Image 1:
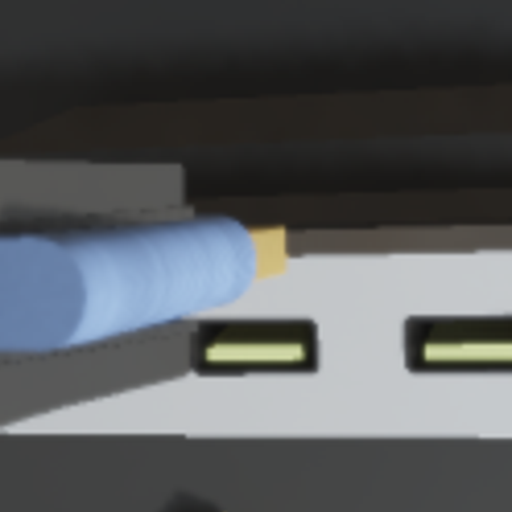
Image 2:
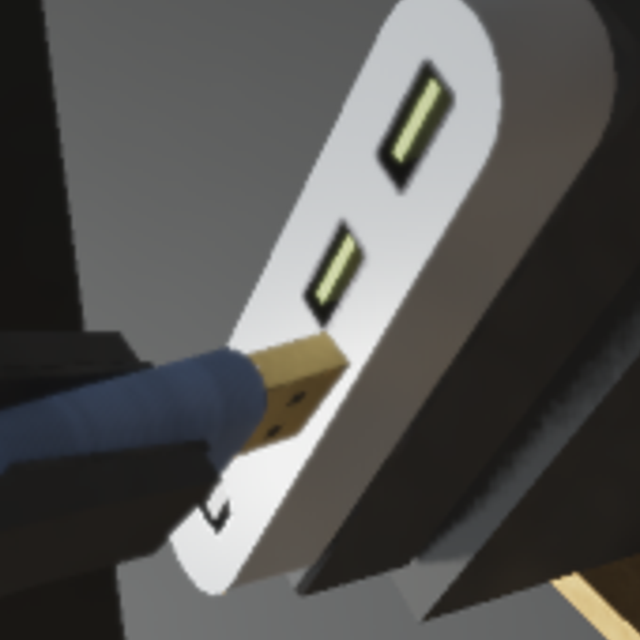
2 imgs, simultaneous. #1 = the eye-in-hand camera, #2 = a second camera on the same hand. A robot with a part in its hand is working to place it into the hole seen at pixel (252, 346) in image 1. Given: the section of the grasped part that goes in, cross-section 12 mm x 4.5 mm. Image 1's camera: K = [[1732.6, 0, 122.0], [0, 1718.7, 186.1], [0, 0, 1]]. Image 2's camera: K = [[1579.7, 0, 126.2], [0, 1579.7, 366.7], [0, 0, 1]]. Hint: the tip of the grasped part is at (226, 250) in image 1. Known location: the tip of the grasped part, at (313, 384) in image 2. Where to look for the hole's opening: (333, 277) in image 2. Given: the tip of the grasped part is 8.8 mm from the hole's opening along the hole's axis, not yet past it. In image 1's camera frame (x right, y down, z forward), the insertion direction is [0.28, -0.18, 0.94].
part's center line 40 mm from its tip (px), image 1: (28, 287)
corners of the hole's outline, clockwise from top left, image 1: (190, 323), (312, 322), (315, 370), (194, 370)
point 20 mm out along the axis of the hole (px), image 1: (205, 406)
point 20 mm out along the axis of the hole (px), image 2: (166, 309)
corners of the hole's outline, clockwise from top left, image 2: (343, 220), (366, 256), (323, 332), (302, 296)
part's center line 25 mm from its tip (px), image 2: (116, 446)
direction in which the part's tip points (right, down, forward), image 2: [0.77, -0.22, 0.60]
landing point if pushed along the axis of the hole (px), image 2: (386, 367)
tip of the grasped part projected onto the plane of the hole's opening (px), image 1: (246, 231)
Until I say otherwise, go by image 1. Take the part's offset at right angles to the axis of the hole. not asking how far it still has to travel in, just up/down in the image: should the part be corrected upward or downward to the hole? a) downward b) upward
a
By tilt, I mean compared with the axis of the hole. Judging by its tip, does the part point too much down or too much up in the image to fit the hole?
down
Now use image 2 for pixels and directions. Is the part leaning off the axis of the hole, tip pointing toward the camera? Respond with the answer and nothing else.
no
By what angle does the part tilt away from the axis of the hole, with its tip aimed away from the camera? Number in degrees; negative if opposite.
11
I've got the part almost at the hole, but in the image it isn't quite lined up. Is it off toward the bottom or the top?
bottom
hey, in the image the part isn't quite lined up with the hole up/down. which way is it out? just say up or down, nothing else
down
